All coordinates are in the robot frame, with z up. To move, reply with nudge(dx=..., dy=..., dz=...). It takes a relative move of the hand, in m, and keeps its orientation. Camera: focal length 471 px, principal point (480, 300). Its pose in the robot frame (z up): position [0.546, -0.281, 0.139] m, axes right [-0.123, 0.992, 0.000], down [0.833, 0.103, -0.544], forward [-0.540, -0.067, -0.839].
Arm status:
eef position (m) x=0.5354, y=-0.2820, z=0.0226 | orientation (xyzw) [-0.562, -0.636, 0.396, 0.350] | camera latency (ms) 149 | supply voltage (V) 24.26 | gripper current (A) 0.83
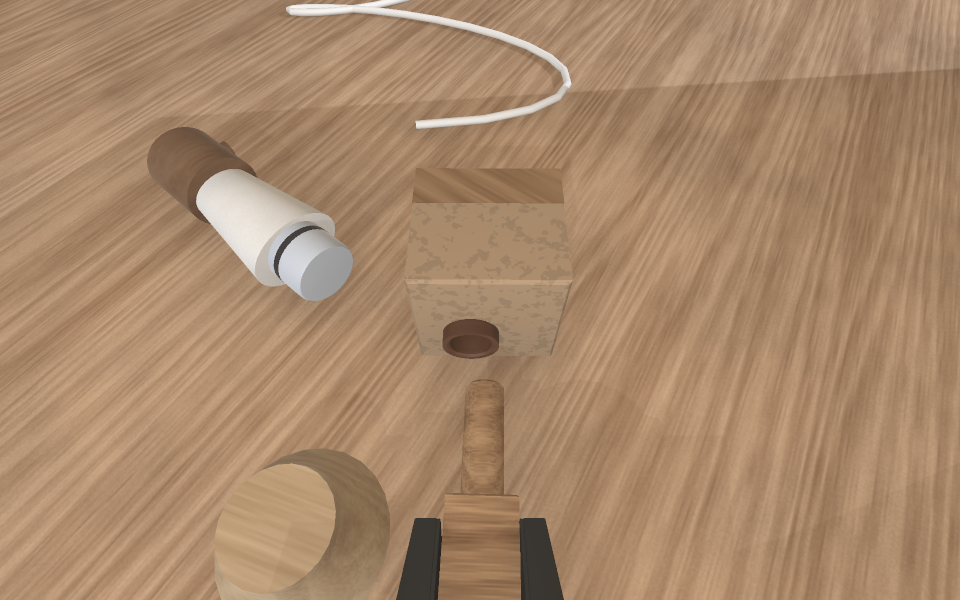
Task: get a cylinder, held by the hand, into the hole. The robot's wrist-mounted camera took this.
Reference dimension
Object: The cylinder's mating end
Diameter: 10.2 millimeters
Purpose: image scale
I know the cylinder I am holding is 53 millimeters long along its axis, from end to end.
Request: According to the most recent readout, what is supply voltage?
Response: 24.26 V
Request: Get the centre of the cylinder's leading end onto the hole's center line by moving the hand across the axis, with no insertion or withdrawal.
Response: nudge(dx=0.0005, dy=-0.0040, dz=0.0001)
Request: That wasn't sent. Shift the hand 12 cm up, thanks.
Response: nudge(dx=0.0000, dy=0.0000, dz=0.1200)
